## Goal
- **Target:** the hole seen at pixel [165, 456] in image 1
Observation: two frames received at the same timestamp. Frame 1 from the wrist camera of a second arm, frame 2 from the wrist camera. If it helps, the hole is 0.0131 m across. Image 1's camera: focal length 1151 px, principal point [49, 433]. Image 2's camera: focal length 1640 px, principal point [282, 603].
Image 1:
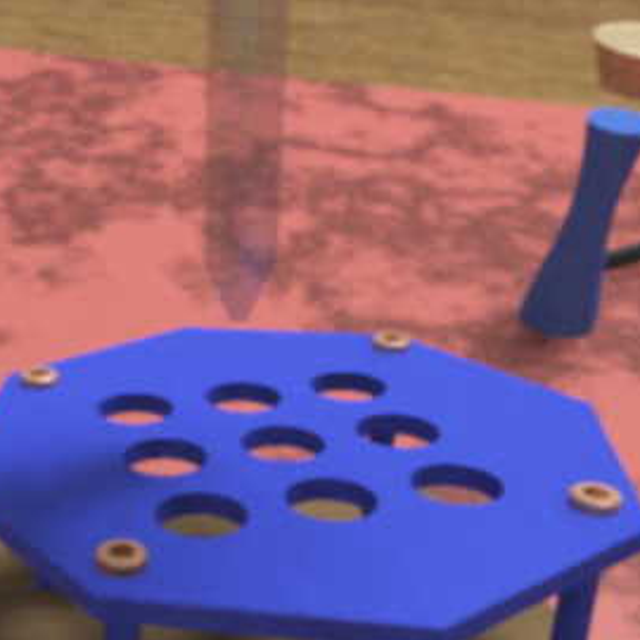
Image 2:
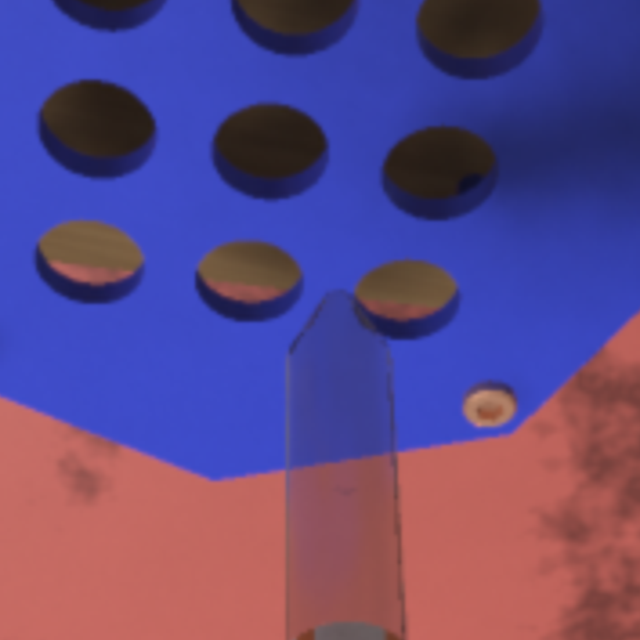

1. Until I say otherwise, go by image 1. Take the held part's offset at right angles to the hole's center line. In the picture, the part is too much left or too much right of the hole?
Too much right
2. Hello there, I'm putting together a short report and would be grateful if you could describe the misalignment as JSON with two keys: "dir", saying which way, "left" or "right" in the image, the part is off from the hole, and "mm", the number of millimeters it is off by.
{"dir": "right", "mm": 10.5}
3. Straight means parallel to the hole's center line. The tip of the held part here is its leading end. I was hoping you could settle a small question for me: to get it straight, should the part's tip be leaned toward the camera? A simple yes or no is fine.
Yes
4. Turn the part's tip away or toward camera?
toward
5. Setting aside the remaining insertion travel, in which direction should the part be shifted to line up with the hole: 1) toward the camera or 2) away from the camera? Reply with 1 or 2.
1
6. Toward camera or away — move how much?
4.5 mm toward the camera.
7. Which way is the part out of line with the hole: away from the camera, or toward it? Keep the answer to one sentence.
It is out of line away from the camera.
